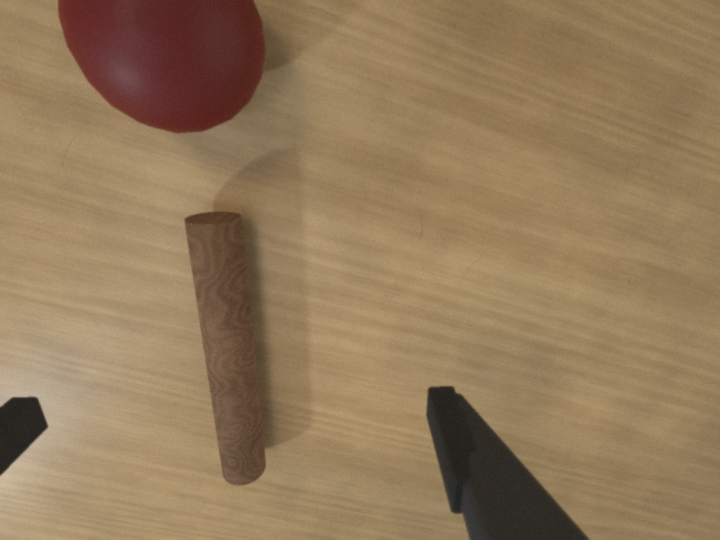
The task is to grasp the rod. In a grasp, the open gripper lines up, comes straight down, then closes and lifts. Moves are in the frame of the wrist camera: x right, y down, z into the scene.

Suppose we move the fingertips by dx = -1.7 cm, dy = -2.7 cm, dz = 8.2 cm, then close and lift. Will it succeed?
Yes
